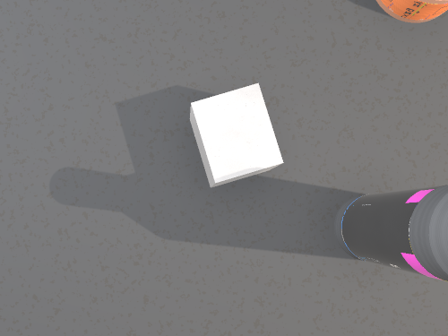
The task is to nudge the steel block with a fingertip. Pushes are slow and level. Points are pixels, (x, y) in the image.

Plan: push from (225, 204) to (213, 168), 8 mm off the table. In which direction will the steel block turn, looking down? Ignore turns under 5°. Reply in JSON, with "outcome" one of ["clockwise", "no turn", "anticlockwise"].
{"outcome": "clockwise"}
